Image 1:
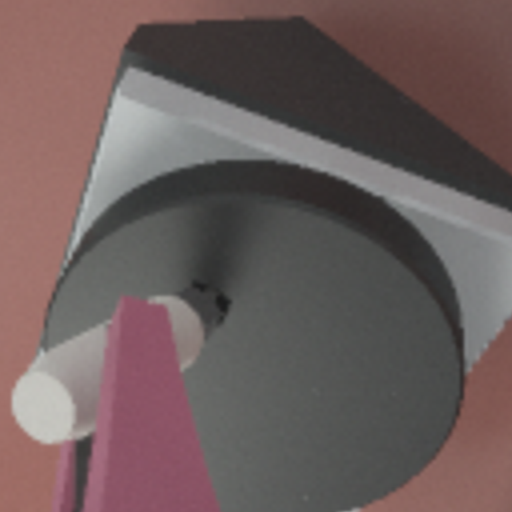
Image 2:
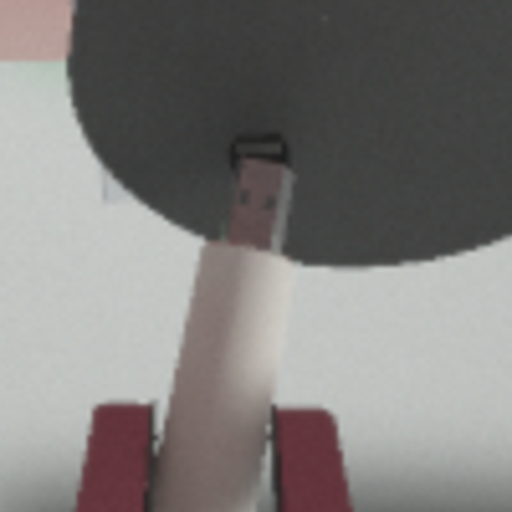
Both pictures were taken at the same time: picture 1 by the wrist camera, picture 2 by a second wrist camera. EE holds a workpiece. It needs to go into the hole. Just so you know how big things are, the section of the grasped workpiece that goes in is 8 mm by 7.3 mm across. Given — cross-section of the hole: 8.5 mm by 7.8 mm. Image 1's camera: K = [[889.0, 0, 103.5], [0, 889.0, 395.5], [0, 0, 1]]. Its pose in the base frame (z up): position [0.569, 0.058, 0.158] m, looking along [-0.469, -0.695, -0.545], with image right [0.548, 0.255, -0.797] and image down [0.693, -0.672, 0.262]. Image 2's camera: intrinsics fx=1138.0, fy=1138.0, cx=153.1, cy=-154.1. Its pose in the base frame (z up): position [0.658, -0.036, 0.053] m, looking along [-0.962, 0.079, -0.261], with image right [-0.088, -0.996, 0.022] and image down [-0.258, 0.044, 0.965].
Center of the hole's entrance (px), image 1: (206, 306)
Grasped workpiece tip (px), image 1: (199, 314)
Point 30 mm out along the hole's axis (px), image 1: (172, 418)
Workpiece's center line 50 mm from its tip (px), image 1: (44, 406)
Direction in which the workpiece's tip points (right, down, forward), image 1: [0.49, -0.32, 0.81]
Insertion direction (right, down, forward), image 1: [0.25, -0.65, 0.72]
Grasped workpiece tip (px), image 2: (264, 168)
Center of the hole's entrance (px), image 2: (259, 153)
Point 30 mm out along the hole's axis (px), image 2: (268, 355)
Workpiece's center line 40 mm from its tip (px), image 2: (204, 491)
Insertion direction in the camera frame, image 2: [0.04, -0.57, 0.82]
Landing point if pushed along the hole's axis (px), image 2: (264, 156)
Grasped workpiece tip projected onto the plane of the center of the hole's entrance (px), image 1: (201, 307)

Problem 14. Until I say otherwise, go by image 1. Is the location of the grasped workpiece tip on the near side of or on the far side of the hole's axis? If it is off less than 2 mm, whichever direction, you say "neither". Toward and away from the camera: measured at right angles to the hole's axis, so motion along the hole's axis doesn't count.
neither

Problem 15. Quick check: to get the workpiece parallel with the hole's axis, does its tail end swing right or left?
Right

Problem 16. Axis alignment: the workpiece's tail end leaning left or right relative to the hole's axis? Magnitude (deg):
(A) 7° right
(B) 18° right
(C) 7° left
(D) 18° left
D

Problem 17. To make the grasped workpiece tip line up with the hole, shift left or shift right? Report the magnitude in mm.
Right, 0.7 mm

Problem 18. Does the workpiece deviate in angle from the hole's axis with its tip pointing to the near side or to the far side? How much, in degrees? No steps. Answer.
Far side, 16°
